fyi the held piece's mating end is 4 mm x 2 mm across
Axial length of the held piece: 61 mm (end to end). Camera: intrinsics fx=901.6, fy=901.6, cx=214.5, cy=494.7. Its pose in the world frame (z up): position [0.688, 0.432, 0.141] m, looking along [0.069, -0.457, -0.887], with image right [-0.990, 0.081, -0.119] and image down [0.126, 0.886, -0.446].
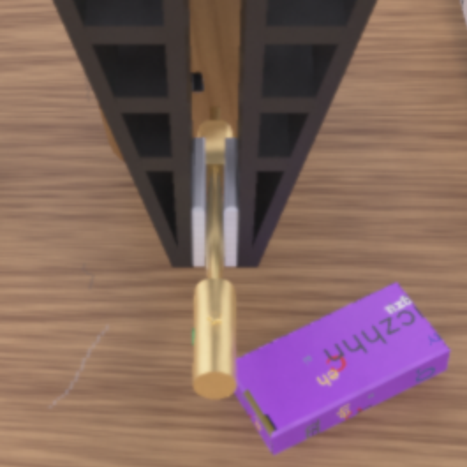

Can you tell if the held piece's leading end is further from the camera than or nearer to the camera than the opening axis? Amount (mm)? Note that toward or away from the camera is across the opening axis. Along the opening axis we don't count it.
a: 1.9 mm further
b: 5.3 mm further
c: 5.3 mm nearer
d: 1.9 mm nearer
a
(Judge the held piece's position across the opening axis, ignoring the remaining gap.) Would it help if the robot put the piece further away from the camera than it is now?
No
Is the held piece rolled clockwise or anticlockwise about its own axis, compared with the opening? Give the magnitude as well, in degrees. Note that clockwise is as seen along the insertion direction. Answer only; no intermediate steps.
Clockwise, 7°
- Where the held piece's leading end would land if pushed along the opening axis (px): (214, 91)
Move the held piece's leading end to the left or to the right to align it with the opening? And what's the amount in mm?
Left, 3.5 mm
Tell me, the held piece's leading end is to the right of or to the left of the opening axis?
Right
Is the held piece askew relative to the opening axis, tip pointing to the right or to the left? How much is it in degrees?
0°
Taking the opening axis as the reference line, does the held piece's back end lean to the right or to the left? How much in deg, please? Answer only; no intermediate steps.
0°
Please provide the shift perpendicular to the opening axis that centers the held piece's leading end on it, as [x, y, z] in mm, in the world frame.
[3.2, -0.3, 2.4]
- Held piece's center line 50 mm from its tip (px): (214, 327)
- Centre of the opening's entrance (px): (196, 82)
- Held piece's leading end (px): (214, 114)
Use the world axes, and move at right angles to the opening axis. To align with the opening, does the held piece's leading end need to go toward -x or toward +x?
+x
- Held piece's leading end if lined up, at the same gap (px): (196, 106)
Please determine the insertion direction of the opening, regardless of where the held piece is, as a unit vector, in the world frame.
[-0.08, -1.00, 0.00]
